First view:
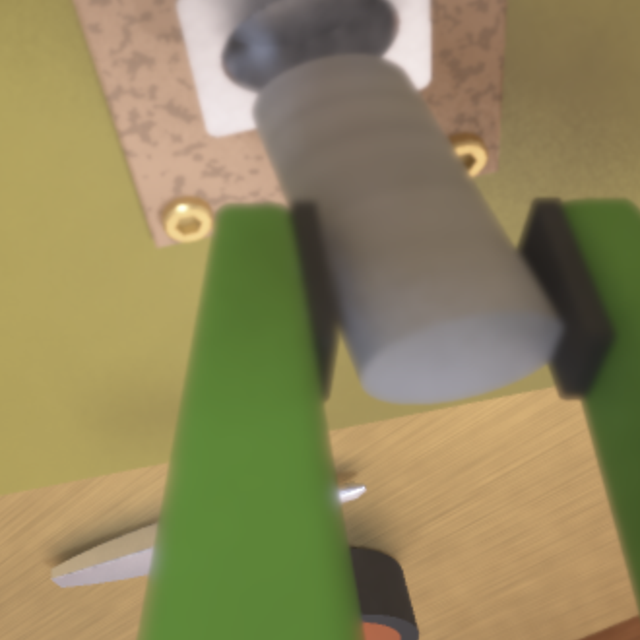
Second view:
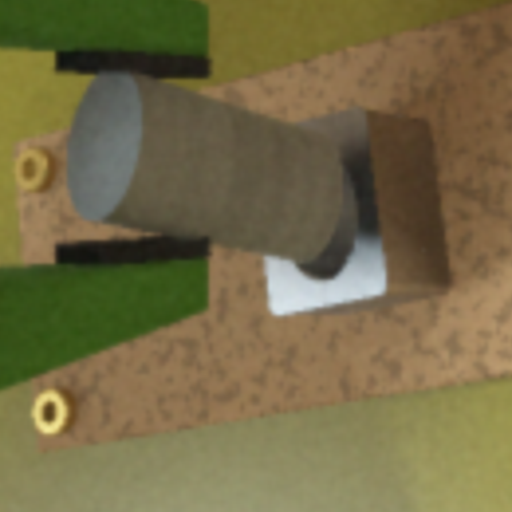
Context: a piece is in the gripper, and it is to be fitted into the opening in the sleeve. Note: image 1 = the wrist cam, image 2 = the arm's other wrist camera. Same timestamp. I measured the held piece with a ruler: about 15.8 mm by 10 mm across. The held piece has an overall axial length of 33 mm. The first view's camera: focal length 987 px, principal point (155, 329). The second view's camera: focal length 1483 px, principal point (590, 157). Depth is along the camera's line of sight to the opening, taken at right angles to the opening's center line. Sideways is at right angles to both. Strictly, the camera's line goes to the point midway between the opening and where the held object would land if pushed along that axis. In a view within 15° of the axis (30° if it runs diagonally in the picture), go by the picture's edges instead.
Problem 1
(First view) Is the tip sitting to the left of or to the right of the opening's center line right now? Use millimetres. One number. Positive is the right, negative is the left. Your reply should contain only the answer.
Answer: +0.4
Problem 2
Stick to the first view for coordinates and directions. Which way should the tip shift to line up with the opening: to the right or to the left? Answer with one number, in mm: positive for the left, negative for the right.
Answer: +0.4
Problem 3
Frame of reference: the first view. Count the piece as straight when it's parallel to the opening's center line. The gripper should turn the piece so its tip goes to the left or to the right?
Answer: So the tip goes to the right.
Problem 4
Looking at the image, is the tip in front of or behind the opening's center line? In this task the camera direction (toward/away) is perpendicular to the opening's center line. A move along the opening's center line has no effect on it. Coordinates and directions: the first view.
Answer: behind
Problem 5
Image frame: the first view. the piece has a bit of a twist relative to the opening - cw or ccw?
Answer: cw
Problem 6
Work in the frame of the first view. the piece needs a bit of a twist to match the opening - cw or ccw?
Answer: ccw
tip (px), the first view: (331, 100)
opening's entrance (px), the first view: (309, 43)
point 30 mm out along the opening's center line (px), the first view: (380, 268)
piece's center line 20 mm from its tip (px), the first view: (403, 241)
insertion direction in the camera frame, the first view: [-0.08, -0.77, 0.63]
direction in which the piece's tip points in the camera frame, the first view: [-0.18, -0.74, 0.65]
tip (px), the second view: (309, 197)
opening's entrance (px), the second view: (317, 211)
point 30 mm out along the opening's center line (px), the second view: (146, 194)
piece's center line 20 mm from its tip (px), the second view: (193, 166)
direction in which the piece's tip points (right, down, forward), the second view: [0.46, 0.19, 0.87]
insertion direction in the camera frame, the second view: [0.44, 0.09, 0.90]
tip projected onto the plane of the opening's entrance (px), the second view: (336, 200)
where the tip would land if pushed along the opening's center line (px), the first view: (320, 66)
